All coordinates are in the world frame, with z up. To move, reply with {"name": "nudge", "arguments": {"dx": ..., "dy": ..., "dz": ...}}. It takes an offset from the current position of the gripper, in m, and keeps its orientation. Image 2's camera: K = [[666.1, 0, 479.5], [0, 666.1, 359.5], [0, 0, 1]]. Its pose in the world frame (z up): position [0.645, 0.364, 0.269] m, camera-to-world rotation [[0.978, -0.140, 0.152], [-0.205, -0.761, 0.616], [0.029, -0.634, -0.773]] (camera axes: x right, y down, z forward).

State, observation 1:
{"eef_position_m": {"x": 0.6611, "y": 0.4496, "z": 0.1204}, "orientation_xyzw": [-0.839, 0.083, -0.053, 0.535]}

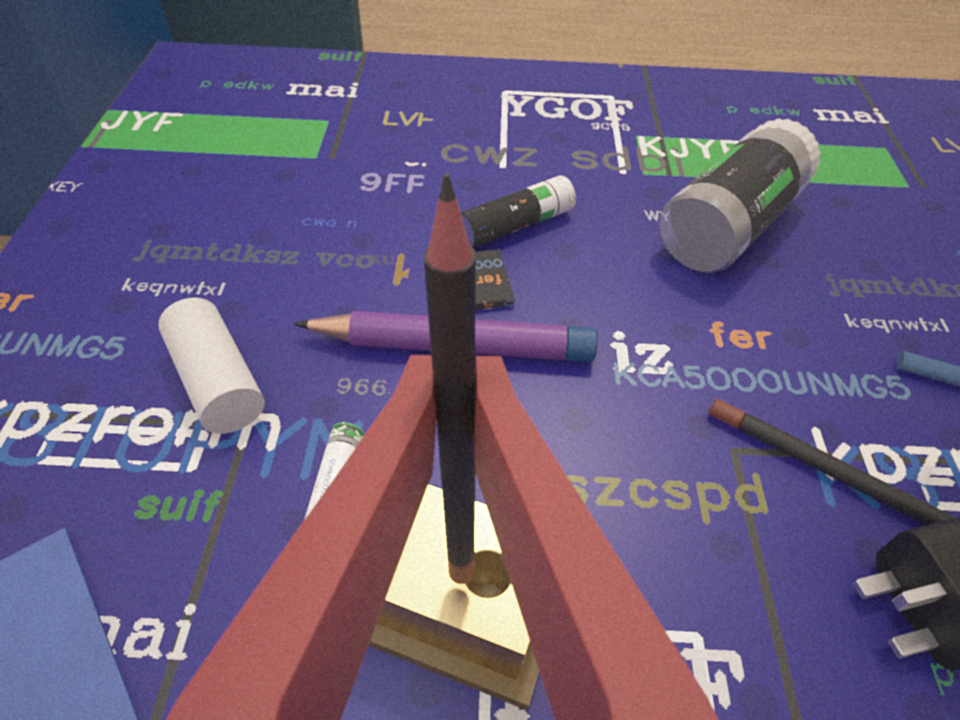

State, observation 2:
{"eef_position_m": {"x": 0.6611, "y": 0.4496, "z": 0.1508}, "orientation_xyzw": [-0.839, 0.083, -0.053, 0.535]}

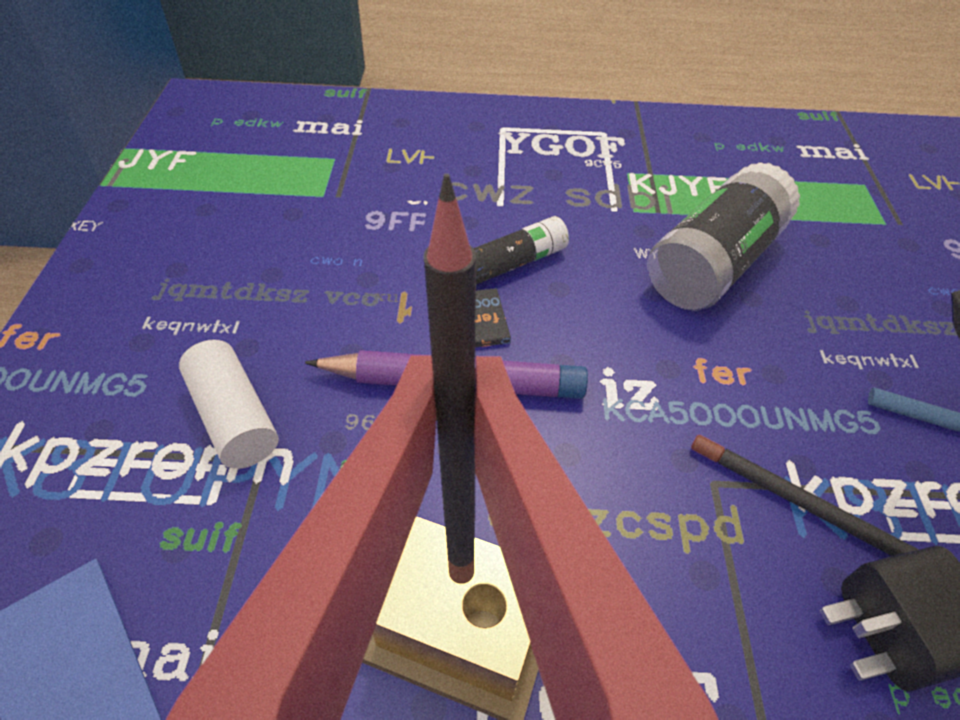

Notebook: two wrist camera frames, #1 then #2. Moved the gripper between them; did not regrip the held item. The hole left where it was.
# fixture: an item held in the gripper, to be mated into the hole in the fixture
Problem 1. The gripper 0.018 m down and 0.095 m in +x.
{"name": "nudge", "arguments": {"dx": 0.0950, "dy": 0.0000, "dz": -0.0180}}

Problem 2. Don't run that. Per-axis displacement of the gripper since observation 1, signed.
{"x": 0.0000, "y": 0.0000, "z": 0.0304}

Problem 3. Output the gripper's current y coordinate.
0.4496
